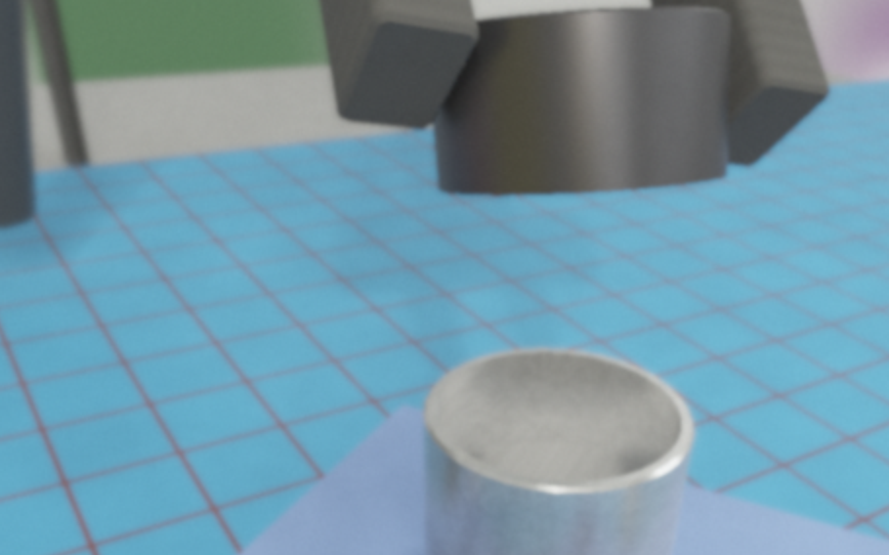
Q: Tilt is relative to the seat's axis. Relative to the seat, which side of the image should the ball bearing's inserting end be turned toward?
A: Left

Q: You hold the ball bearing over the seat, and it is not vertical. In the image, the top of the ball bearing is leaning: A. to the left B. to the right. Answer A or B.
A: A

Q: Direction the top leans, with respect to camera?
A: Away from the camera.

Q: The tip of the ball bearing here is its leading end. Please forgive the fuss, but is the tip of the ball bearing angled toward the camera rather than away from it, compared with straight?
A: Yes

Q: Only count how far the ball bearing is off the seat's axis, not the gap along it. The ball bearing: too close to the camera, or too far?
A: Too close

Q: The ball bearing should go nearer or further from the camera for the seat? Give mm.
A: Further, 3 mm.
